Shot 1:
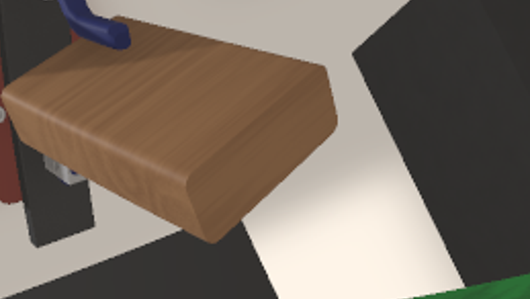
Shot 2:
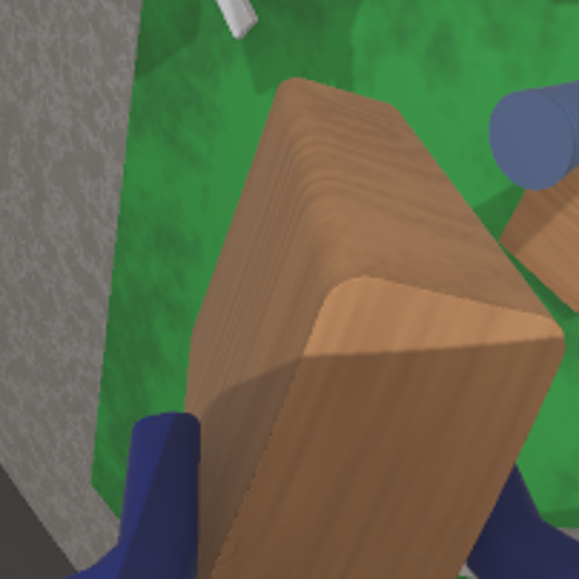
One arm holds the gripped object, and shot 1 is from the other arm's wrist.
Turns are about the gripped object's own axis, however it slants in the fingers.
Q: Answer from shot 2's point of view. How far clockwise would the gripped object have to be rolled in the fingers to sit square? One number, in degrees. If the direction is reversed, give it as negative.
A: -17.7
